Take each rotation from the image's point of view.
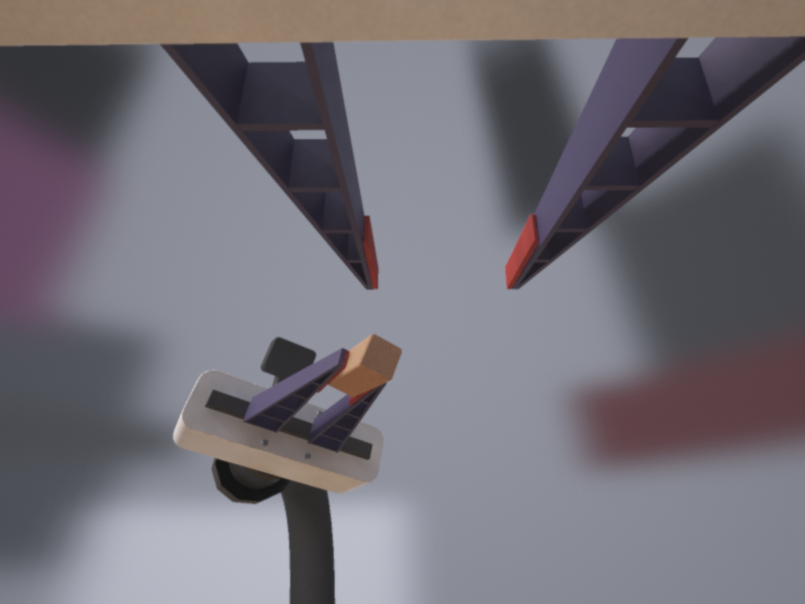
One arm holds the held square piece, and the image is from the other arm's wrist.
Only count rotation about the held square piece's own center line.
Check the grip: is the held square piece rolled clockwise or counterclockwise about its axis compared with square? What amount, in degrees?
clockwise, 6 deg

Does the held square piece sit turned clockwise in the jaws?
yes
